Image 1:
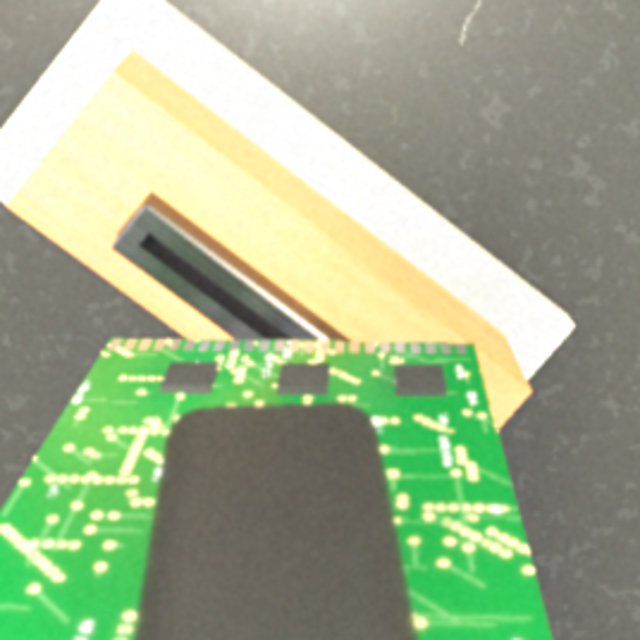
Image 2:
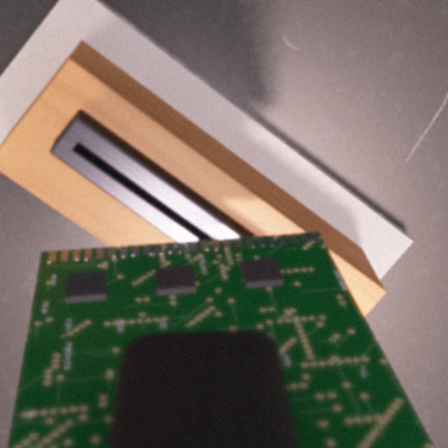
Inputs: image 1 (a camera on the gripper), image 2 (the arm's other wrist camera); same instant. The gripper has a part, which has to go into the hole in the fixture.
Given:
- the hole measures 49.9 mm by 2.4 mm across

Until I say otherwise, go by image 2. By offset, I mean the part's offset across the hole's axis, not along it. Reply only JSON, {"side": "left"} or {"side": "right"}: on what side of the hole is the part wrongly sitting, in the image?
{"side": "left"}
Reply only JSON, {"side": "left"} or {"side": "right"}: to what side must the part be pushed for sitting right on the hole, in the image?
{"side": "right"}
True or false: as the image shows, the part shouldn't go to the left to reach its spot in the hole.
True
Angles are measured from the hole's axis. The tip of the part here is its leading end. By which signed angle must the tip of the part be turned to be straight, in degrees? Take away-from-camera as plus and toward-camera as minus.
+3°
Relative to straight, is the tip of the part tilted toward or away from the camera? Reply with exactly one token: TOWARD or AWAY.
TOWARD
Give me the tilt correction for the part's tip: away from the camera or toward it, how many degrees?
Away from the camera, 3°
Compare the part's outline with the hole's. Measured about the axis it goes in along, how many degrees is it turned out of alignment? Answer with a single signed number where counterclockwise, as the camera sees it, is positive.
+39 degrees
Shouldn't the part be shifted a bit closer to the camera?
Yes
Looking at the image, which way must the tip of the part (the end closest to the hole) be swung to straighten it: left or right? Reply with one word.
right
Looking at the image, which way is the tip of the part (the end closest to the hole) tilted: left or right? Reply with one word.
left
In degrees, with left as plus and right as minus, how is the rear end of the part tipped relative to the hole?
-4°
